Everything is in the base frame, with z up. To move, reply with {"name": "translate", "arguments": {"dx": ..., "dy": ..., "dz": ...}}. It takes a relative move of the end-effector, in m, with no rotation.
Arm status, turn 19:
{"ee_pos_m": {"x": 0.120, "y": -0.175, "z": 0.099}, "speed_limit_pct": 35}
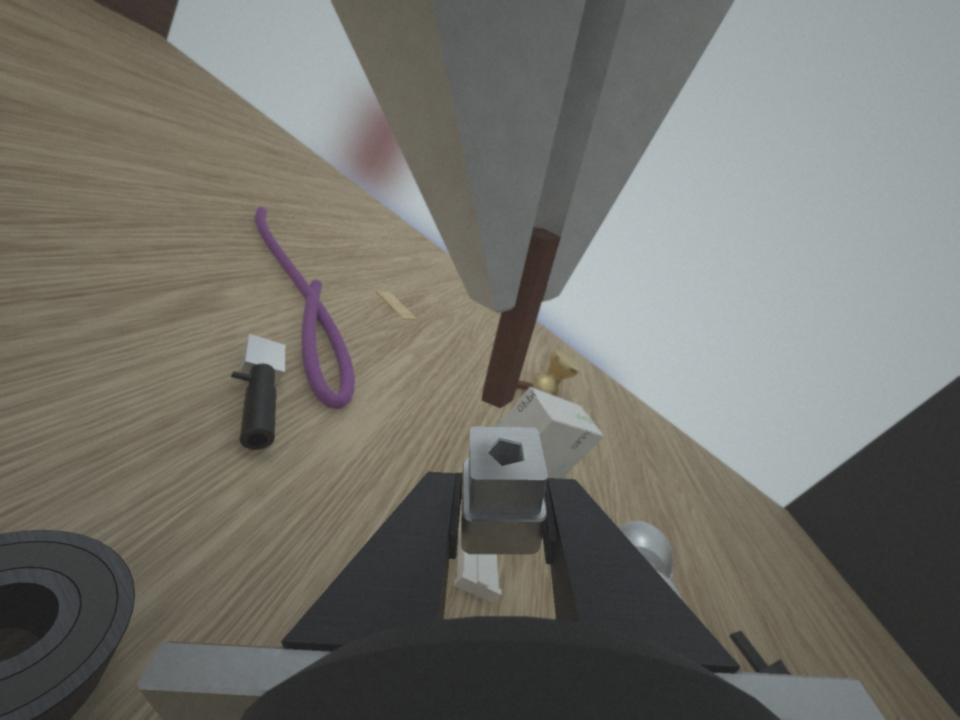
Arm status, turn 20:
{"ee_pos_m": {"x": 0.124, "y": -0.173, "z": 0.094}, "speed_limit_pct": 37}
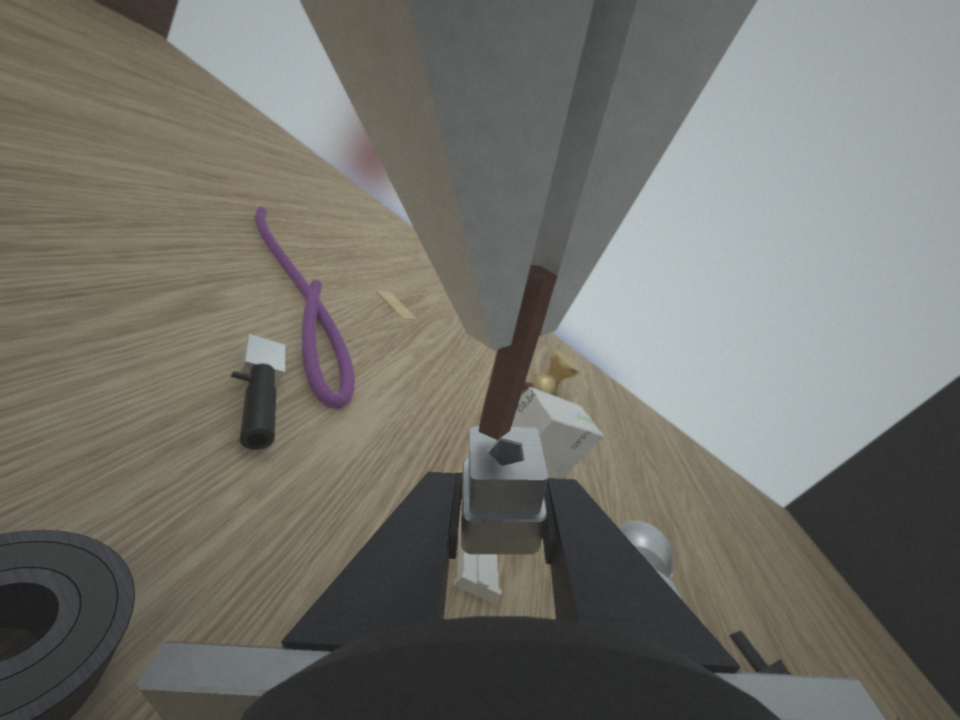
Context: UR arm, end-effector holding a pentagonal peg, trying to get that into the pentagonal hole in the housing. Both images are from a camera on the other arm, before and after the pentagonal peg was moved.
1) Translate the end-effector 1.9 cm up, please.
{"name": "translate", "arguments": {"dx": 0.000, "dy": 0.000, "dz": 0.019}}
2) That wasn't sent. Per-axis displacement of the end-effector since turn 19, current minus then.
{"x": 0.004, "y": 0.002, "z": -0.005}
